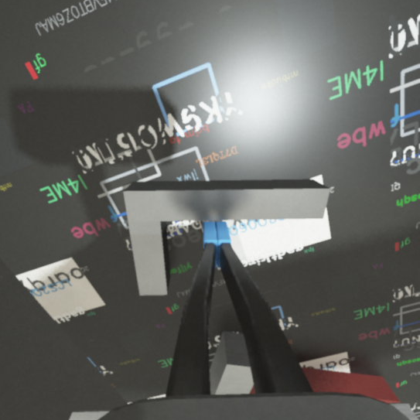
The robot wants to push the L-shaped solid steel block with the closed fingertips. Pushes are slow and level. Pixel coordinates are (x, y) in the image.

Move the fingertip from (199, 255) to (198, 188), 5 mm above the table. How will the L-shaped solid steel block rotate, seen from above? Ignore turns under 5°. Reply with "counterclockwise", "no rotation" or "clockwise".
no rotation
